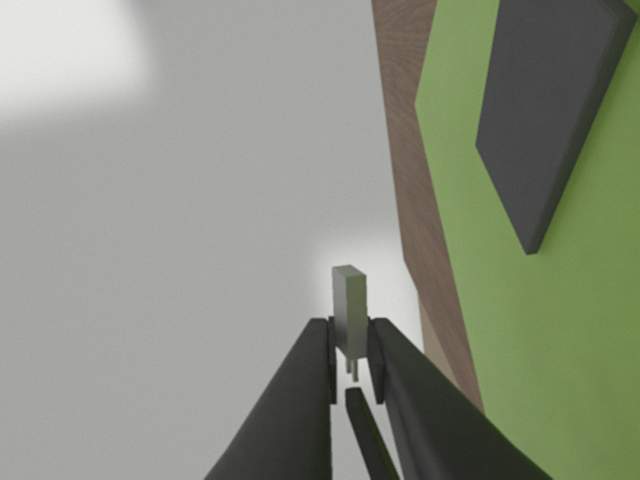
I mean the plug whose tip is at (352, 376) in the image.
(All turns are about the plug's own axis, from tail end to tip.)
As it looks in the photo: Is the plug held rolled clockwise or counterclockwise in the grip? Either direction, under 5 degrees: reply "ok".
Counterclockwise

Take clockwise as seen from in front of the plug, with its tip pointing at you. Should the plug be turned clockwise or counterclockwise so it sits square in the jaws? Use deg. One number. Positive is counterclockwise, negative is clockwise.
18

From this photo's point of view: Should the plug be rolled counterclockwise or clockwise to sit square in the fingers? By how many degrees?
18 degrees clockwise
